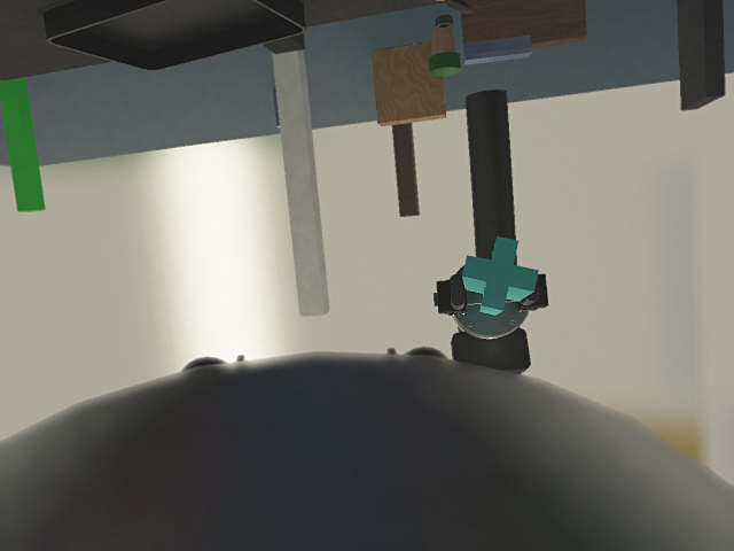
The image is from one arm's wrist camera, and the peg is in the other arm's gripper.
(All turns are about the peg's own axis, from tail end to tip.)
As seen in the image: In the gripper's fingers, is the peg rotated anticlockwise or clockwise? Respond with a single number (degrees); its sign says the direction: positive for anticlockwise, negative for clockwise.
-17

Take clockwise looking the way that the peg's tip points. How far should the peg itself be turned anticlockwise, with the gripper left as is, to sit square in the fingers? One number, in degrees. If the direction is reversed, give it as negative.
-17

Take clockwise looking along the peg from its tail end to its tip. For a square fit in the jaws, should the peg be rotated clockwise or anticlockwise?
Clockwise

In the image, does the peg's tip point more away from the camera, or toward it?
Toward
